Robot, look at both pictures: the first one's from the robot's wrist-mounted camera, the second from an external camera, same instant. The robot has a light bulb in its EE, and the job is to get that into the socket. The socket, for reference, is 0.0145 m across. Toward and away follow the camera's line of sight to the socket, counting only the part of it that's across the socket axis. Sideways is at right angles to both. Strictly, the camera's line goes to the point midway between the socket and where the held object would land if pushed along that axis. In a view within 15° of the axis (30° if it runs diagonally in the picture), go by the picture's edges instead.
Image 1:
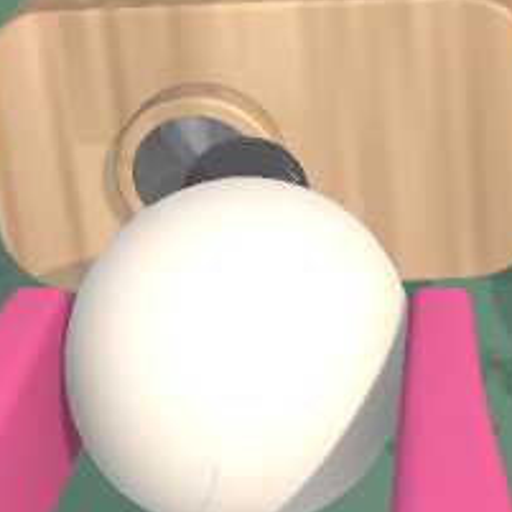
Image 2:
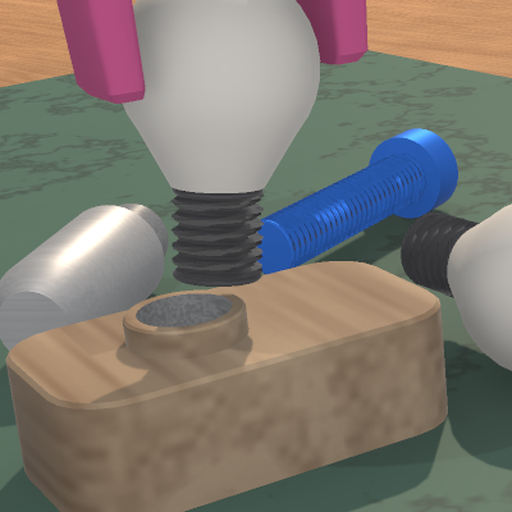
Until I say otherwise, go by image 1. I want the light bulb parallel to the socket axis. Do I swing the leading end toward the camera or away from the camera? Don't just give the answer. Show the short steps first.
Leading end at (245, 192)
30 mm back along its center line: (242, 340)
If it were straight, that would be at (193, 357)
The difference has a component of 28.6 px toward the camera
At about 9.66 px/mm, that's 28.6 / 9.66 = 3.0 mm
Its back end leans asin(3.0 / 30) = 6° that way, so its leading end points away from the camera
So: toward

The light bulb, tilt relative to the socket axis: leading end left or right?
left
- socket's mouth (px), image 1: (198, 175)
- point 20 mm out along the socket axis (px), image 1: (160, 272)
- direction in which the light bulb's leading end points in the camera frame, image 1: [-0.15, -0.28, 0.95]
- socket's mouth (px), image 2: (184, 309)
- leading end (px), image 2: (217, 277)
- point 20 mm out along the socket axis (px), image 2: (167, 181)
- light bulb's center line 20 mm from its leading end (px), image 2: (217, 145)
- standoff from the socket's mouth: 3.8 mm
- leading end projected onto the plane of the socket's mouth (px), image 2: (220, 301)
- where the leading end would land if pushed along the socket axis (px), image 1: (250, 176)

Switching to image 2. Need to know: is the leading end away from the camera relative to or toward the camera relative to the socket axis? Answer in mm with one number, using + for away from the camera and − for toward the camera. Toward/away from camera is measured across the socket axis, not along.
1.9
